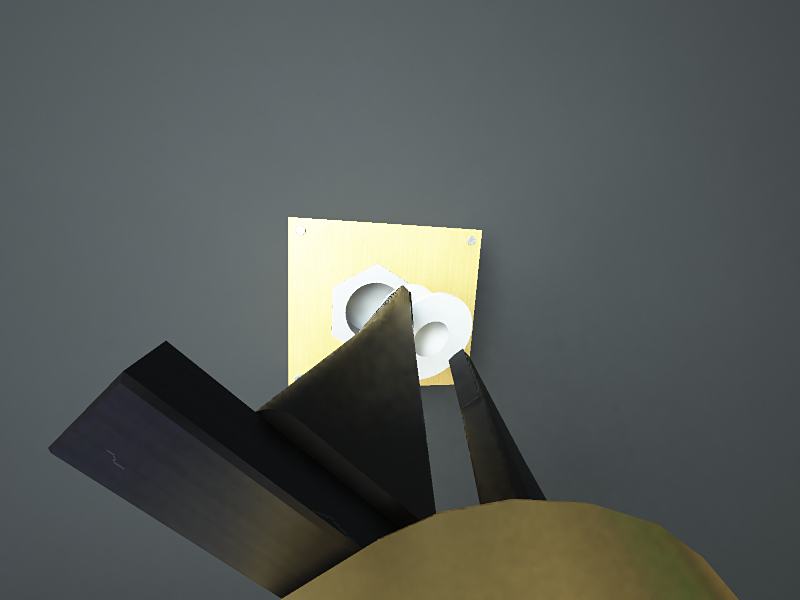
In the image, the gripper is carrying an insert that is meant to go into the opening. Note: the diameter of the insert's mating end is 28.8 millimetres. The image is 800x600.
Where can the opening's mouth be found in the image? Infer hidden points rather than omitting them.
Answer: [375, 312]

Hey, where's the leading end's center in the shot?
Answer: [406, 313]

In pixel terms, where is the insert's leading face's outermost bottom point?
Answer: [403, 341]

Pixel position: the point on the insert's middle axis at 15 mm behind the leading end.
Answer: [422, 330]

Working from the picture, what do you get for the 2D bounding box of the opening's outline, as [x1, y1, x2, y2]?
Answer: [345, 282, 405, 341]

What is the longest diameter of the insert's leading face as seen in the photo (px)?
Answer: 64

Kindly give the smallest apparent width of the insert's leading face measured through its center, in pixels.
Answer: 50

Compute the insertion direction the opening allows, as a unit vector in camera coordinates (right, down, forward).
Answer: [-0.19, -0.18, 0.97]

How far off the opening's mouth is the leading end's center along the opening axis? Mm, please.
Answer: Can't tell exactly when looking along the axis: probably 14 to 32 mm. A look from the side would settle it.

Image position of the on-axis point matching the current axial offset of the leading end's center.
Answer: [380, 320]

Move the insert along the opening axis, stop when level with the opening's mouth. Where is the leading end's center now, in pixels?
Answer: [400, 306]

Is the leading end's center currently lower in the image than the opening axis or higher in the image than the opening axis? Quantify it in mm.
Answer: 2.6 mm higher

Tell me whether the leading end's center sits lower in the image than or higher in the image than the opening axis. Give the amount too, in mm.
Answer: 2.6 mm higher

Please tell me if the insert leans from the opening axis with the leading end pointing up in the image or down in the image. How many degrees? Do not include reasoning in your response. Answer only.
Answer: 16° up

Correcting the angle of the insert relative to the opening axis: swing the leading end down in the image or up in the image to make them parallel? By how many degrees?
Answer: 16° down
